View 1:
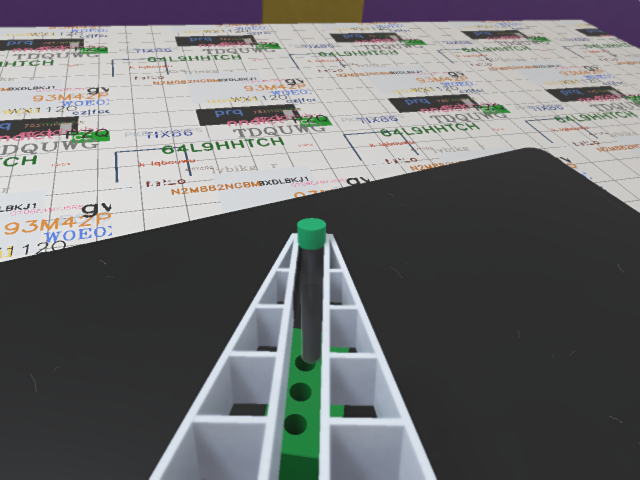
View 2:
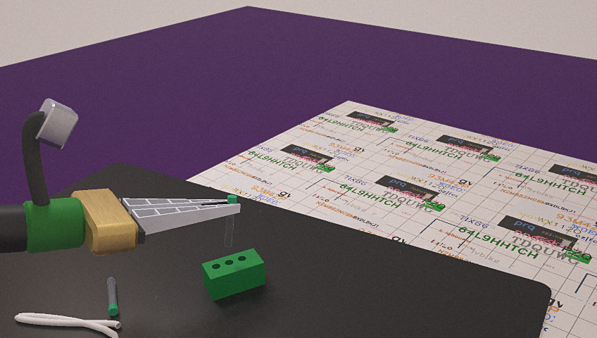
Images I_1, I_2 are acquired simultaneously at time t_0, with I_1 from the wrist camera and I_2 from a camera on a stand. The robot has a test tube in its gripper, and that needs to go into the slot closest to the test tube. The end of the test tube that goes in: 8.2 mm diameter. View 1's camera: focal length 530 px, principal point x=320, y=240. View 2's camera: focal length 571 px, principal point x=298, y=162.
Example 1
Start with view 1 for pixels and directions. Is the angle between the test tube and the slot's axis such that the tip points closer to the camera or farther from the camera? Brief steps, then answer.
Tip at x=311, y=357
50 mm back along its center line: x=311, y=244
If it were straight, that would be at x=323, y=263
The difference has a component of 20.2 px farther from the camera
At about 1.91 px/mm, that's 20.2 / 1.91 = 10.6 mm
Its top leans asin(10.6 / 50) = 12° that way, so its tip points closer to the camera
Final answer: Closer

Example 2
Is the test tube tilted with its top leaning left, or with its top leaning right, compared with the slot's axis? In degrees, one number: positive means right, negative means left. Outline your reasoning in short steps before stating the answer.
Tip at x=311, y=357
50 mm back along its center line: x=311, y=244
If it were straight, that would be at x=323, y=263
The difference has a component of 13.4 px left
At about 2.92 px/mm, that's 13.4 / 2.92 = 4.6 mm
Its top leans asin(4.6 / 50) = 5° that way, so its tip points right
Final answer: -5
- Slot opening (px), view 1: x=300, y=391
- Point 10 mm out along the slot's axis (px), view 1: x=302, y=377
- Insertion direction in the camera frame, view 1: [-0.08, 0.77, 0.63]
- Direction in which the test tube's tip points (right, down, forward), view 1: [0.00, 0.89, 0.45]
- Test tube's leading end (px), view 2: x=227, y=246
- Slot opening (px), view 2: x=229, y=262
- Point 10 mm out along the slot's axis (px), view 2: x=228, y=255
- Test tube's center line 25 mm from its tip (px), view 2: x=229, y=224
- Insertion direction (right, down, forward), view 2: [0.03, 0.89, 0.45]
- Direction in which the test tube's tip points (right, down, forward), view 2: [-0.12, 0.95, 0.28]
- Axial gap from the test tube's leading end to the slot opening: 24.2 mm
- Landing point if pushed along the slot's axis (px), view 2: x=229, y=264
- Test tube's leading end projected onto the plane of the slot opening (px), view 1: x=307, y=393

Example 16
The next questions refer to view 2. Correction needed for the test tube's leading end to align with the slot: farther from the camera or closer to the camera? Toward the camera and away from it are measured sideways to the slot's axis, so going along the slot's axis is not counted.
Farther

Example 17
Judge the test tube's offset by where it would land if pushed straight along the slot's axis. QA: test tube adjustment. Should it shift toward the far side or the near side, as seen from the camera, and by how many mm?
Far side, 3.1 mm
